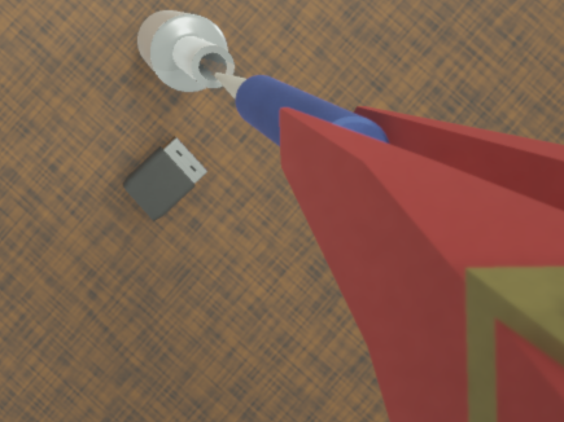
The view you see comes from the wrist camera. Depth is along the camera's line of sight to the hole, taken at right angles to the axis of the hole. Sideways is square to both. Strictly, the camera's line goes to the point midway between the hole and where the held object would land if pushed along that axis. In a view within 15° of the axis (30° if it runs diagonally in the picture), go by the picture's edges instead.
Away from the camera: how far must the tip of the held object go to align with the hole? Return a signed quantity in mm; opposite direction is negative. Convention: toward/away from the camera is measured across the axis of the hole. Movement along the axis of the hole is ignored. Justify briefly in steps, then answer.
Tip at [217, 75], hole at [212, 66]
Gap along the axis ≈ 6.6 mm
Pushed straight in, it lands at [213, 72]
Its miss has a component of 3.8 px away from the camera
Scale that way ≈ 2.3 px/mm
Offset = 3.8 / 2.3 = 1.7 mm
Final answer: -1.7

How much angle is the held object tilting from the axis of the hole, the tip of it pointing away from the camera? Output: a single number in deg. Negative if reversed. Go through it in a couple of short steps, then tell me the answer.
If it were straight, the held object would be seen about 17° from end-on
It's seen about 19° from end-on
Its tail end leans 19 - 17 = 2° away from the camera, so its tip points toward the camera
Final answer: -2
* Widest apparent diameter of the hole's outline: 28 px
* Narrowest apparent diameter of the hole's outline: 28 px
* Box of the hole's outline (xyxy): [198, 52, 226, 80]
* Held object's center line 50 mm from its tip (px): [262, 101]
